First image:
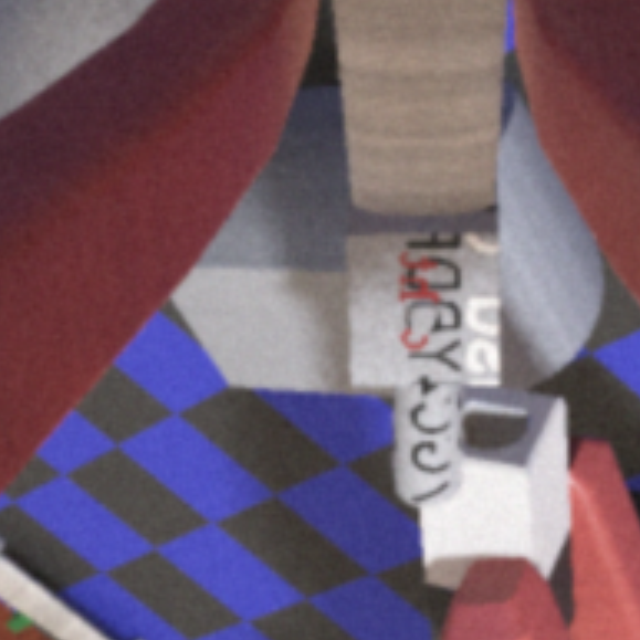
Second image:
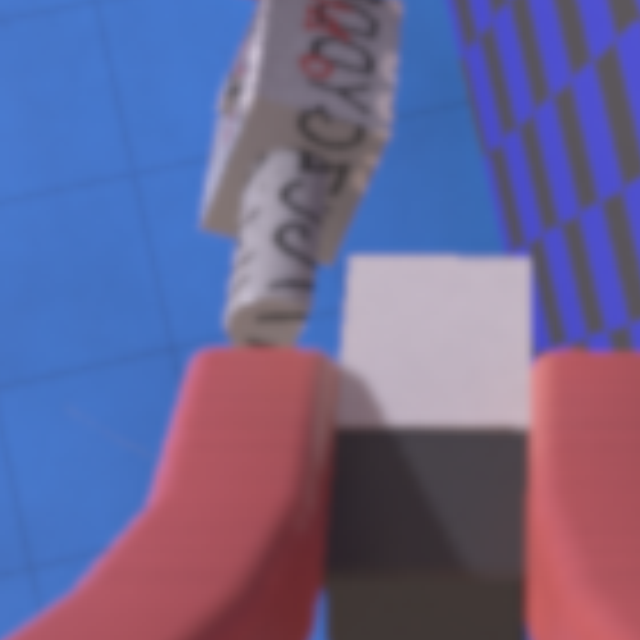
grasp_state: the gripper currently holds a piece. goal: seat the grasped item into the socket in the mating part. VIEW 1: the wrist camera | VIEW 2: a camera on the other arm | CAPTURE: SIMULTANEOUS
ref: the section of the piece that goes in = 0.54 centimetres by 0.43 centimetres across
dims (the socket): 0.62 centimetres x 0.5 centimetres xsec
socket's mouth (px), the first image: (491, 422)
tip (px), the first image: (428, 483)
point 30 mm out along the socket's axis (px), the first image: (470, 108)
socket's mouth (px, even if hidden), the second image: (441, 320)
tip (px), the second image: (272, 331)
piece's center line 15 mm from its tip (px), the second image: (296, 158)
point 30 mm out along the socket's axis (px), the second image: (455, 15)
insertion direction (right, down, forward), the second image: [0.02, 0.60, -0.80]
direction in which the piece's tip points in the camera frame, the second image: [0.00, 0.63, -0.77]
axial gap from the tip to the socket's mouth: 1.1 mm
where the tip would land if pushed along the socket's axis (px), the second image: (271, 344)
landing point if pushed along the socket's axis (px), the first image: (429, 495)

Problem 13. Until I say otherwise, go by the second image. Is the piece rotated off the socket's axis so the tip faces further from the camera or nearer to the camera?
further

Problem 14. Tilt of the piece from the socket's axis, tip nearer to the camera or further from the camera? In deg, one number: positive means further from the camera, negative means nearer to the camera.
2.9

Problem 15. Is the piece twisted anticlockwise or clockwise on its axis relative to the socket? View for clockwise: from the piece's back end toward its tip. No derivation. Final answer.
anticlockwise

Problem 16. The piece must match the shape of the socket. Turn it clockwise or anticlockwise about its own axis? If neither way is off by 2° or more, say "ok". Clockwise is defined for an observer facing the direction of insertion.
clockwise

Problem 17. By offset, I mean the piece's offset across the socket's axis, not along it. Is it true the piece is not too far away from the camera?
No

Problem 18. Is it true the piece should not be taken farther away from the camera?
Yes

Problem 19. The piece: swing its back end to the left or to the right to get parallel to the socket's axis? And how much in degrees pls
0.7° left
